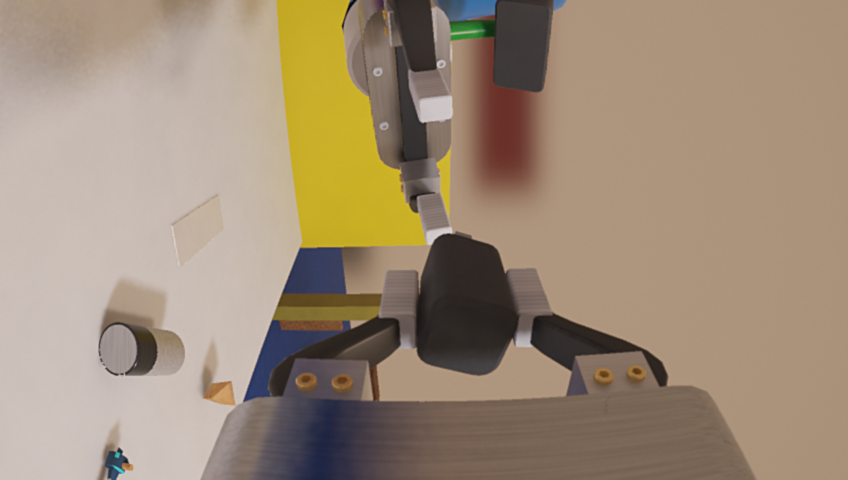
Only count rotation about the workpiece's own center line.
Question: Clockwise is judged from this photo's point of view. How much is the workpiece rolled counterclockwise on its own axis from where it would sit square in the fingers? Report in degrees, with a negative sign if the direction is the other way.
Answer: -17.8
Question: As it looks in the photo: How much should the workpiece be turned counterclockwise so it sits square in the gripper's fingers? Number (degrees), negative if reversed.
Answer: 17.8
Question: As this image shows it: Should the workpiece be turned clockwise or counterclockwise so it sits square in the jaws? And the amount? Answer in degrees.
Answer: counterclockwise, 17.8°
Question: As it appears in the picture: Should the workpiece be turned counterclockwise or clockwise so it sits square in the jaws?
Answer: counterclockwise
